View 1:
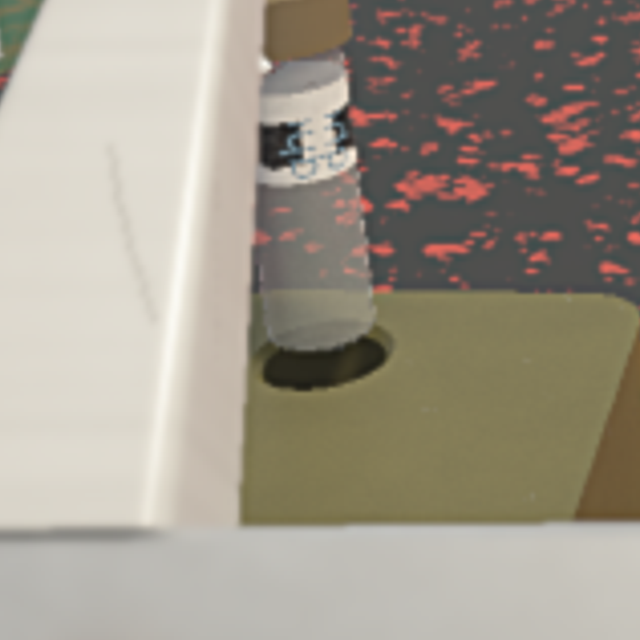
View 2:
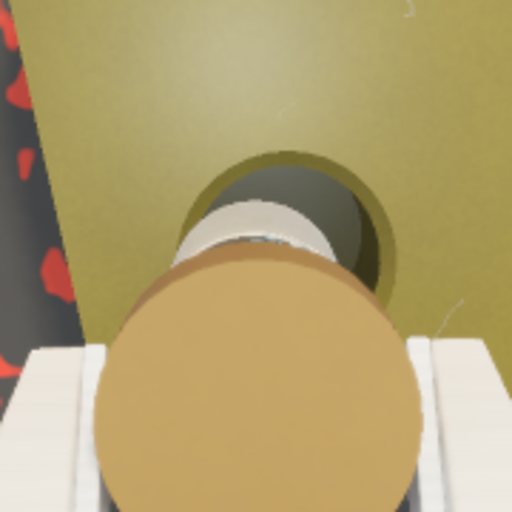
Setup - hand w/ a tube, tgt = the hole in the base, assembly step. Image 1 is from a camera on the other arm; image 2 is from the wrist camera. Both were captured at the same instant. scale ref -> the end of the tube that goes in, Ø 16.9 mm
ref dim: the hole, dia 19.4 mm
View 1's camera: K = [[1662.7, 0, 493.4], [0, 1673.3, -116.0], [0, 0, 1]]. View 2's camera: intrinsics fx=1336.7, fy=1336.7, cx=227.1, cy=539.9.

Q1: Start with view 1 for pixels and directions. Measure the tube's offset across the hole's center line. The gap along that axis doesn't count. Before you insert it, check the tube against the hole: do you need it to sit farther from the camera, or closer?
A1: Closer
